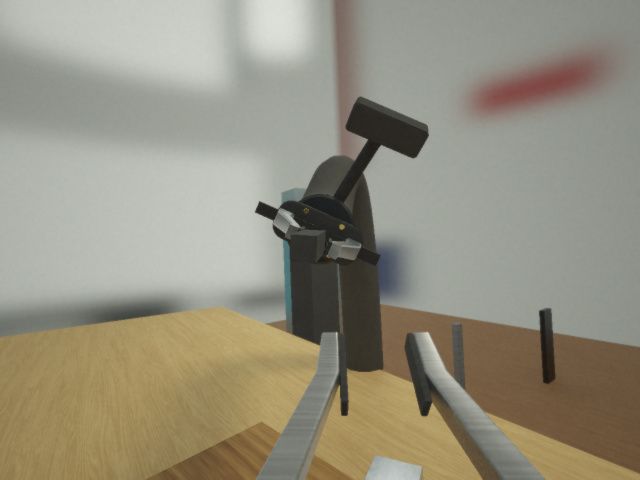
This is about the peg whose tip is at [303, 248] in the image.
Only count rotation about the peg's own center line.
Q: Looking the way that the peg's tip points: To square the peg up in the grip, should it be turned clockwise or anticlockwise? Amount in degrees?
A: Anticlockwise, 21.3 deg
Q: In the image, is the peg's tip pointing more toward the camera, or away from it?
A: Toward
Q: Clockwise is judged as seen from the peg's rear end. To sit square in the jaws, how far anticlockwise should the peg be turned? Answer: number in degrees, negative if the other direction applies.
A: 21.3
